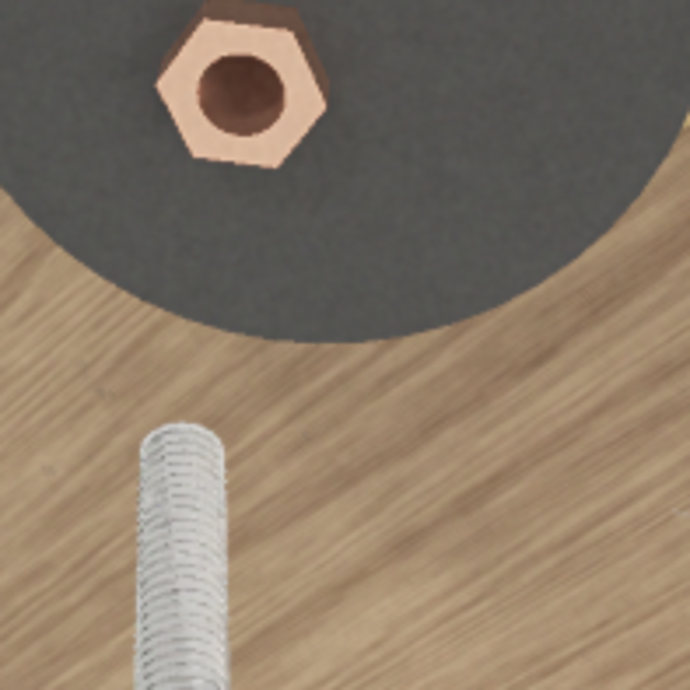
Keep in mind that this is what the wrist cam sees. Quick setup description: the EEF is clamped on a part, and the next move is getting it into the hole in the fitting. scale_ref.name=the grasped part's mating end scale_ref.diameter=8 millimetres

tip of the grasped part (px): (182, 453)
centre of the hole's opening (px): (241, 95)
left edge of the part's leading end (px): (140, 448)
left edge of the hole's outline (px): (197, 86)
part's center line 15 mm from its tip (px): (182, 571)
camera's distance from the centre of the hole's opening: 23.3 cm
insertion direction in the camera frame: [0.11, -0.76, 0.64]
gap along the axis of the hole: 54 mm
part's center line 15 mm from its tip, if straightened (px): (161, 563)
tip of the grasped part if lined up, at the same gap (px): (179, 410)
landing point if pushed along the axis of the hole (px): (242, 136)
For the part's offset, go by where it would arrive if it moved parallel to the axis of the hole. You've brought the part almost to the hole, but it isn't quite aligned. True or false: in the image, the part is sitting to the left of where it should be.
False
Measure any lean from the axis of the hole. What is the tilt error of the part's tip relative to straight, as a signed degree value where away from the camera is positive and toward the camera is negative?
-2°
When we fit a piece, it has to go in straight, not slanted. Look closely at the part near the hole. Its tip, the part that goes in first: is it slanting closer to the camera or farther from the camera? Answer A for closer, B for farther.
A
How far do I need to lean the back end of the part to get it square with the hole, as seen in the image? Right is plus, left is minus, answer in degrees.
-7°
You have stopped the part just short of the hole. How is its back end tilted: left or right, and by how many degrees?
Right, 7°
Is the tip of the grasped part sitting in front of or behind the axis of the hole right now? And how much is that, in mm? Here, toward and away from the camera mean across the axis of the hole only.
behind, 5 mm
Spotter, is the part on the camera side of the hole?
No
